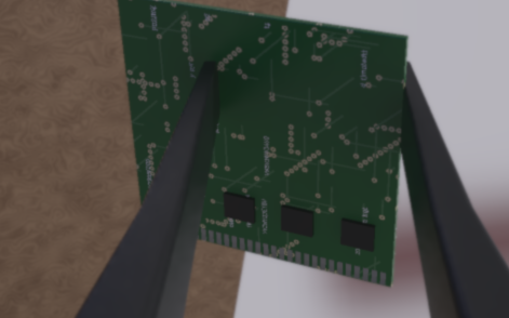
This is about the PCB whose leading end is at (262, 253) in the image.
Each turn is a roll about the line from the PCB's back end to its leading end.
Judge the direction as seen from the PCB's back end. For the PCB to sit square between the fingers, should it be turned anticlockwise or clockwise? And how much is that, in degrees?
anticlockwise, 19.1°
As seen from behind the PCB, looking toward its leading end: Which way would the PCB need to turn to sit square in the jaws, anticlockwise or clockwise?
anticlockwise
